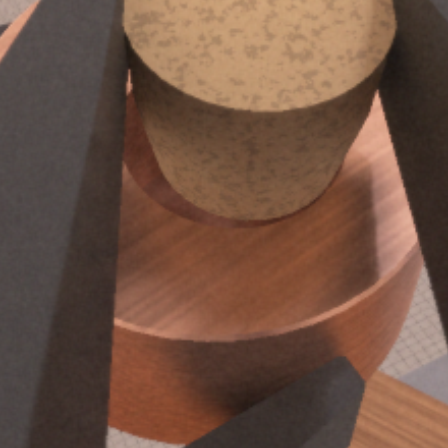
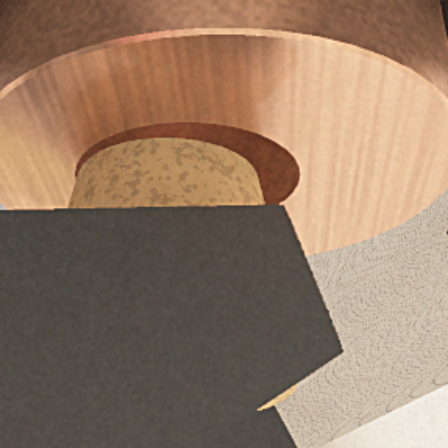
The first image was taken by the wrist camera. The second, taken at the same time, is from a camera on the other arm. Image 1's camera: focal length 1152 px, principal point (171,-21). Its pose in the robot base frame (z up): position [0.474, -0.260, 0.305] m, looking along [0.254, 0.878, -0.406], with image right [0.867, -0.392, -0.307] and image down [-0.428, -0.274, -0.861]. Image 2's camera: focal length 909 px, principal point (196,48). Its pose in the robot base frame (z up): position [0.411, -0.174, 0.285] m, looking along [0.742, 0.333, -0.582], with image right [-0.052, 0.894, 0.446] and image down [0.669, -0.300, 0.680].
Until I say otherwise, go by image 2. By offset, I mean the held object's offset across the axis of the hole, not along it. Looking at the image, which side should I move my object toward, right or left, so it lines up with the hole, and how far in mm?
Right, 2.5 mm
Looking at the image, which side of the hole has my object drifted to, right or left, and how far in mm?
Left, 2.5 mm
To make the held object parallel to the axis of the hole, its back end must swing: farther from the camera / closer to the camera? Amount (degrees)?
farther, 1°
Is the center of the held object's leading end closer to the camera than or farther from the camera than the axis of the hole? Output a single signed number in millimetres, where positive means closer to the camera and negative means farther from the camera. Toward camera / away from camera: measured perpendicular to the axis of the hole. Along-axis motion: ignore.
-0.5
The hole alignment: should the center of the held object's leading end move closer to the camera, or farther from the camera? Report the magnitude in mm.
closer, 0.5 mm
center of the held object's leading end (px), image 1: (247,140)
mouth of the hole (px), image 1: (232,129)
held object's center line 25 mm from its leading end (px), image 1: (257,3)
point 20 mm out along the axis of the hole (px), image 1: (240,21)
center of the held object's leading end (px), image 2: (168,182)
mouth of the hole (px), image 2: (187,179)
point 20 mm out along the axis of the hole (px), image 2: (186,336)
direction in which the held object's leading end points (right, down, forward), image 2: [0.00, -0.82, 0.58]
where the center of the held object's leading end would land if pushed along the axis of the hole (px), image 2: (168,180)
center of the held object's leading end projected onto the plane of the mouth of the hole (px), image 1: (246,141)
